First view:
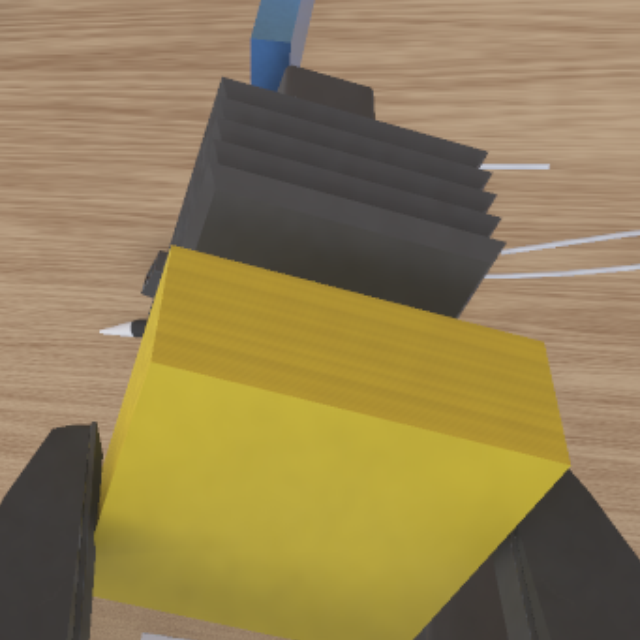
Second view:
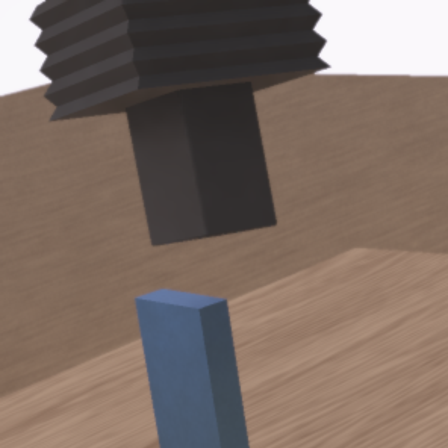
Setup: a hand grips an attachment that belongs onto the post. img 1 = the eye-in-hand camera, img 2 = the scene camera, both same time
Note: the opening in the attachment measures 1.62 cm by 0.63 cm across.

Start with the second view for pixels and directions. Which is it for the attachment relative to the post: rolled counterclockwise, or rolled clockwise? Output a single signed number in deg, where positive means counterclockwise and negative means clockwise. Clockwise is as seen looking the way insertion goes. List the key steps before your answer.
Across its leading end, its midline runs from (176, 242) to (249, 230)
Matched to the post, that would run from (182, 241) to (244, 231)
So it's rolled about 15° clockwise
Final answer: -15

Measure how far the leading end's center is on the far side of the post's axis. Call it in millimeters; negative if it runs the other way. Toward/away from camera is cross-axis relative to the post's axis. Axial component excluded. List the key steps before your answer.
The second view: leading end at (213, 236), post at (180, 298)
The first view: leading end at (304, 142), post at (269, 83)
Let g be the gap along the axis, d the offset away from the second view's camera, and s the offset to the right in the second view
s ≈ 6.6 mm
In the second view it looks 8.9 mm out along the axis: 0.97 g + 0.25 d = 8.9
In the first view it looks 6.7 mm out along the axis: 0.68 g - 0.65 d + 0.36 s = 6.7
Solving: g = 8.6 mm, d = 2.3 mm
Final answer: +2.3

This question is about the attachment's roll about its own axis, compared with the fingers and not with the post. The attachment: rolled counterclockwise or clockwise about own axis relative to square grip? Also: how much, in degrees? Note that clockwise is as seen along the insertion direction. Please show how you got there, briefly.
Across its leading end, its midline runs from (176, 242) to (249, 230)
Square in the fingers, that would run from (182, 241) to (244, 231)
So it's rolled about 16° clockwise
Final answer: 16 deg clockwise

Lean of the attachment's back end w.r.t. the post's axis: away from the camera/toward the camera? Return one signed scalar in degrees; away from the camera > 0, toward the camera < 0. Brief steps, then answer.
If it were straight, the attachment would be seen about 77° from end-on
It's seen about 90° from end-on
Its back end leans 90 - 77 = 13° away from the camera, so its leading end points toward the camera
Final answer: +13

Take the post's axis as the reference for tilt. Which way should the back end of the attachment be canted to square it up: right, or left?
It should be canted right.

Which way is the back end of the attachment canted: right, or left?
It's canted left.
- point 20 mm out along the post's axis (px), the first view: (244, 184)
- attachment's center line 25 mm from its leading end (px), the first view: (300, 256)
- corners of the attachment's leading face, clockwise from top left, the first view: (287, 62), (375, 87), (319, 213), (240, 192)
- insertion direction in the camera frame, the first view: [0.21, -0.82, 0.53]
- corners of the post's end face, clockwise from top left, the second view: (134, 297), (162, 288), (227, 299), (198, 308)
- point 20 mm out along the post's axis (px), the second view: (160, 173)
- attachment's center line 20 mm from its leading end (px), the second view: (189, 109)
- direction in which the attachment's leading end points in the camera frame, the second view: [0.16, 0.98, 0.13]
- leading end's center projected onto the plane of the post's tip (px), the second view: (221, 289)
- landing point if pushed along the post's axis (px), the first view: (313, 100)

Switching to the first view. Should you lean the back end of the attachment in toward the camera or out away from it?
away

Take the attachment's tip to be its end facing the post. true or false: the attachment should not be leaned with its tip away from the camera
true

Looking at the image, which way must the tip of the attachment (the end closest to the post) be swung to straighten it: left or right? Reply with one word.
right

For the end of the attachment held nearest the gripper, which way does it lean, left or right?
right
